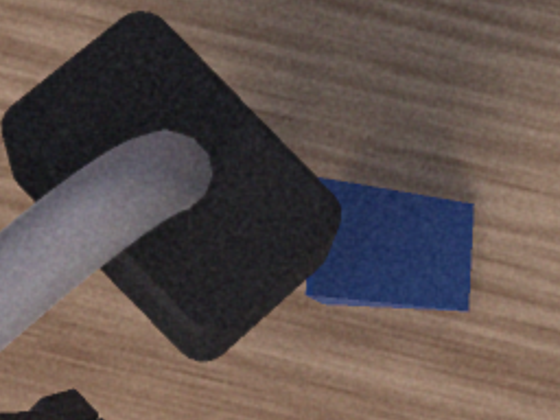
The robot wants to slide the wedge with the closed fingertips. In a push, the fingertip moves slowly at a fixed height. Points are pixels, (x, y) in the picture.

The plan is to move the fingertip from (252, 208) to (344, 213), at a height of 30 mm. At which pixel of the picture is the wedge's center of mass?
(373, 248)

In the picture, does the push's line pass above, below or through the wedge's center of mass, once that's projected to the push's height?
Above it

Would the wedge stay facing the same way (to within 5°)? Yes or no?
No
